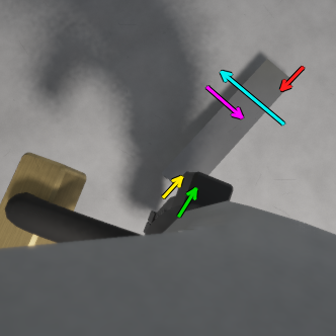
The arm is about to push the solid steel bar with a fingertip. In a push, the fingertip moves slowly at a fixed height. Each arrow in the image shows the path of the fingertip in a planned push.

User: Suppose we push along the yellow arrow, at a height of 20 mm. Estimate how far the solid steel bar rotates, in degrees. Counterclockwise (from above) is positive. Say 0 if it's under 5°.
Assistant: 0
